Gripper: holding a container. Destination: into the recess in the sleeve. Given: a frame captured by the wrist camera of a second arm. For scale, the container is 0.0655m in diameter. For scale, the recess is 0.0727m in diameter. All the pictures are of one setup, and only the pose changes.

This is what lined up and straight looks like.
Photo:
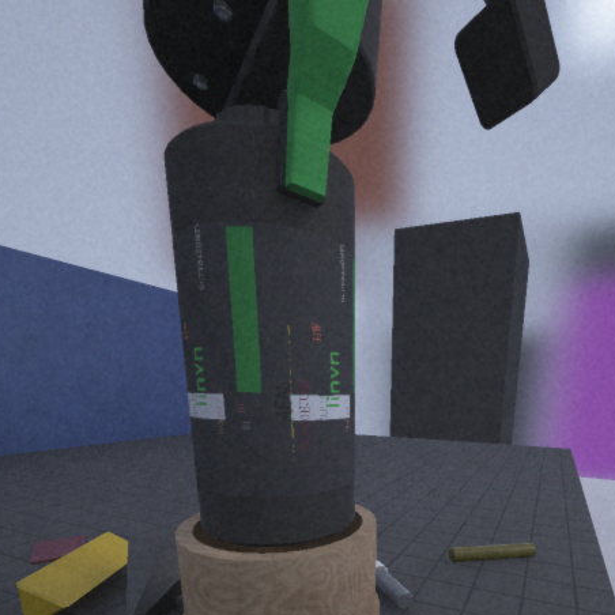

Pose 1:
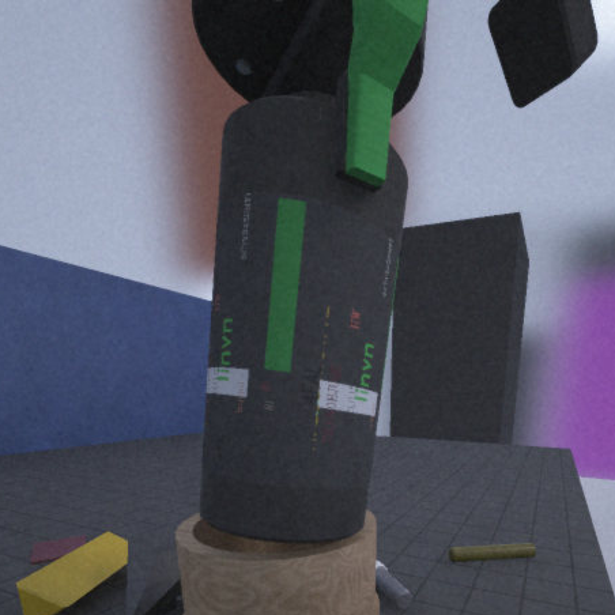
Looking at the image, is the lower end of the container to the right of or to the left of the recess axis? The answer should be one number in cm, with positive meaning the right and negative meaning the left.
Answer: 0.16

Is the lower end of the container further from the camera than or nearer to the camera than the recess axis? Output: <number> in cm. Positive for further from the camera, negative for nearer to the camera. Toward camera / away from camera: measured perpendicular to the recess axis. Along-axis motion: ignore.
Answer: -1.32
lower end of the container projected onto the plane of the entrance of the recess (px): x=285, y=530

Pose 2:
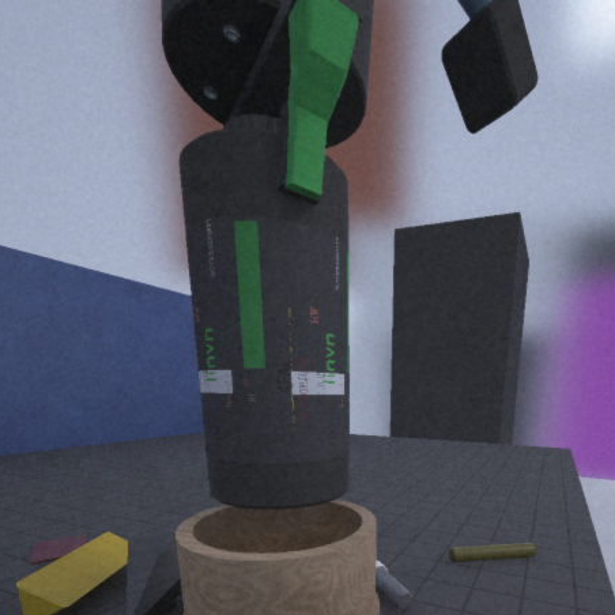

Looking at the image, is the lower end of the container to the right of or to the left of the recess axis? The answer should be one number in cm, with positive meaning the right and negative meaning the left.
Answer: 0.12

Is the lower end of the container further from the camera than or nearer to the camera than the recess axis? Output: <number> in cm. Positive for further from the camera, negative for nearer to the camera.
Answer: 1.99
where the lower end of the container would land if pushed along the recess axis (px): x=283, y=508

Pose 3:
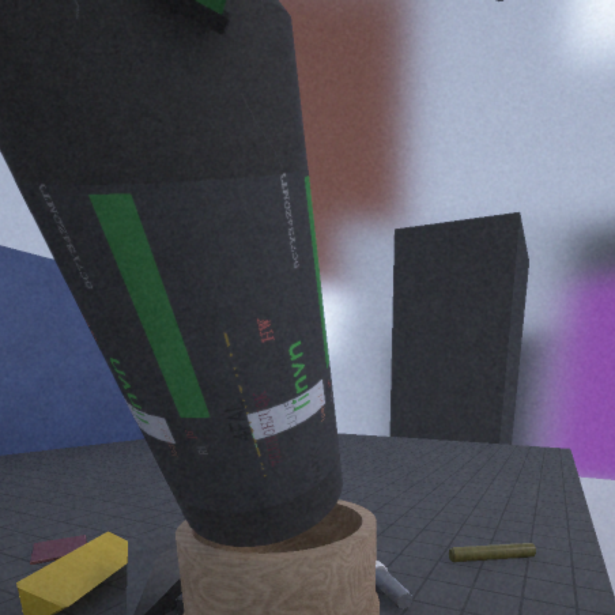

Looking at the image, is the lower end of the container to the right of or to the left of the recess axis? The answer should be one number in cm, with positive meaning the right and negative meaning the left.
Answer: -0.57

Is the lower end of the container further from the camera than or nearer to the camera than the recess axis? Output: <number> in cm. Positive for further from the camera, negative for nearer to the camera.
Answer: -0.38
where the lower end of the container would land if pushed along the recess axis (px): x=268, y=524

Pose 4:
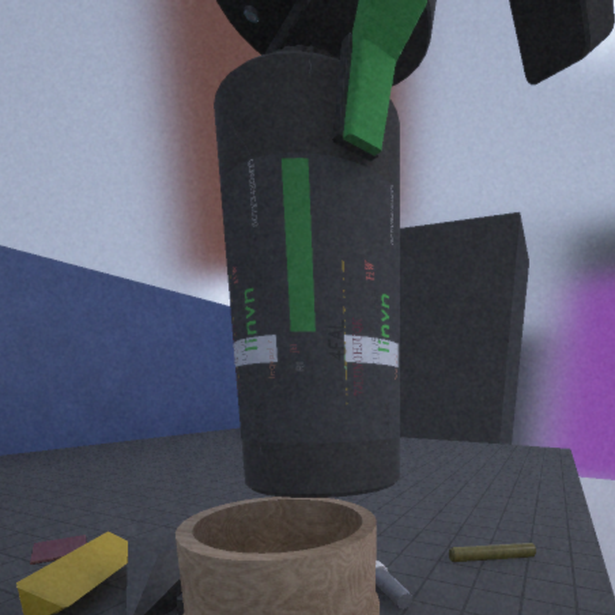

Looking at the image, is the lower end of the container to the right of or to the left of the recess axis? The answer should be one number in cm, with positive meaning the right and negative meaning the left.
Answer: 1.92

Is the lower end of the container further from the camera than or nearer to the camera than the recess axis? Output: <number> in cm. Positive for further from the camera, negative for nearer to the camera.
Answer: -0.50
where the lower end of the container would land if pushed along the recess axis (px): x=325, y=522

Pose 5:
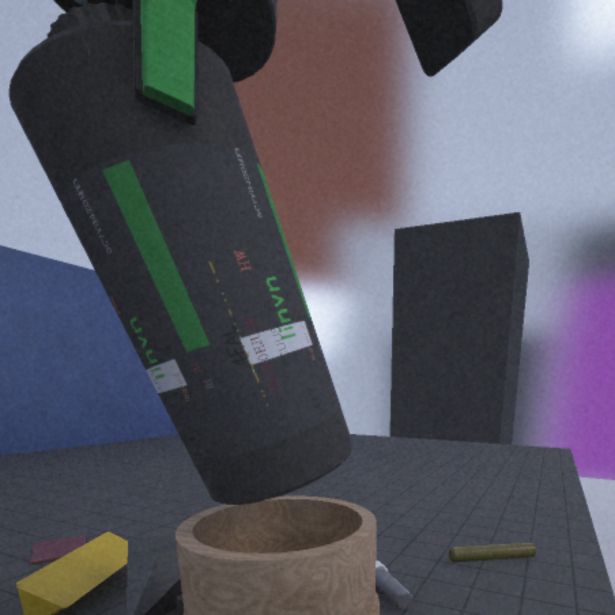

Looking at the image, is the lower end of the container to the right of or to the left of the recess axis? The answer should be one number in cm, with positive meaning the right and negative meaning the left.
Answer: 0.26

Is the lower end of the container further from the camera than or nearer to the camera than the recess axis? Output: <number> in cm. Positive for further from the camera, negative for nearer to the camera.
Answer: 0.52
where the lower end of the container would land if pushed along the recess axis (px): x=287, y=517
